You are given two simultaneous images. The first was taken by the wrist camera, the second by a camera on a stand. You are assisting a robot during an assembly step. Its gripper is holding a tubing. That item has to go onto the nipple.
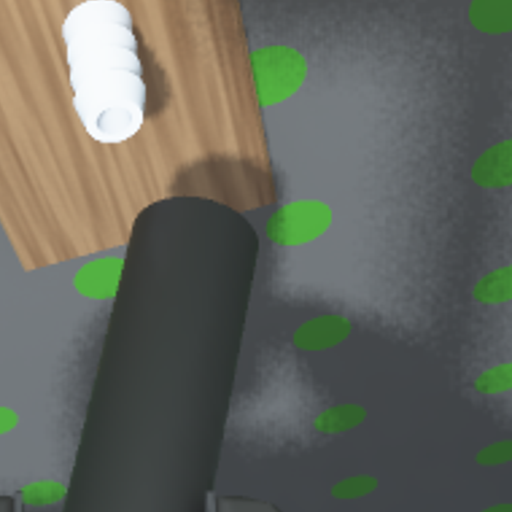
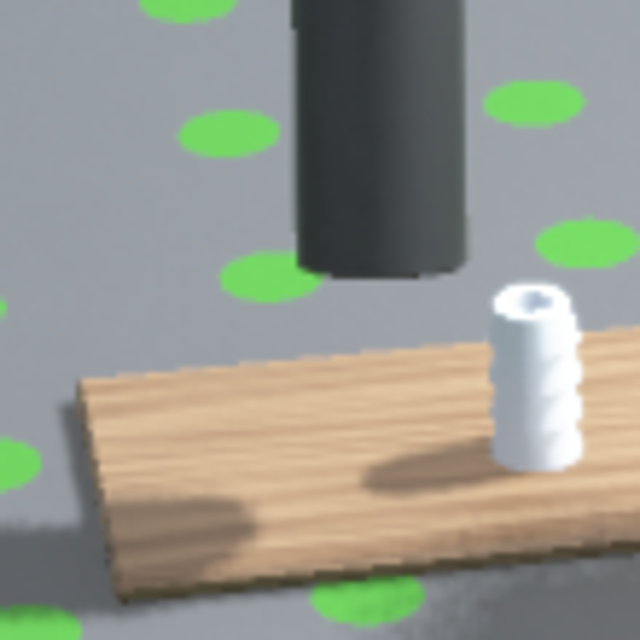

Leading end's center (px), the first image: (195, 238)
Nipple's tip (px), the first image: (114, 120)
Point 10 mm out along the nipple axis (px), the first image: (128, 200)
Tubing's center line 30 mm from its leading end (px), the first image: (138, 499)
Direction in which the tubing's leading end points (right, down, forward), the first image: [0.22, -0.88, 0.43]
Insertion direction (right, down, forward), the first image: [-0.11, -0.88, 0.47]
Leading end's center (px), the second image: (381, 266)
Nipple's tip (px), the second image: (531, 302)
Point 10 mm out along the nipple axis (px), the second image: (527, 183)
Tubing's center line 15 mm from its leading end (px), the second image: (378, 66)
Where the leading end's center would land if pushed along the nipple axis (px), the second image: (384, 345)
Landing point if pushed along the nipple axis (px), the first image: (184, 188)
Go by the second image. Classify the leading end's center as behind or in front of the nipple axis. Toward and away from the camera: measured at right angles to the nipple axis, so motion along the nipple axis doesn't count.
In front
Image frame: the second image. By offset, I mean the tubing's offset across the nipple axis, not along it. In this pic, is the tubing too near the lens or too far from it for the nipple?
Too near
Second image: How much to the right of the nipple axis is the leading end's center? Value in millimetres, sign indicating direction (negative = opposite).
-11.1
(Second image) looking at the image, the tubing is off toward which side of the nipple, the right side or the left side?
the left side
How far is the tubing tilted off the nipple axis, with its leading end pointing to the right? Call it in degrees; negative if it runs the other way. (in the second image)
-1
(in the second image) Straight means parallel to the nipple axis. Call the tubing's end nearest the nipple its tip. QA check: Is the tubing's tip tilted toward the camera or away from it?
The tip is tilted 19° toward the camera.
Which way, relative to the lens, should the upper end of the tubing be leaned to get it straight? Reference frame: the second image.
Toward the lens
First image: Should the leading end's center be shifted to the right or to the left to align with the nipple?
Left
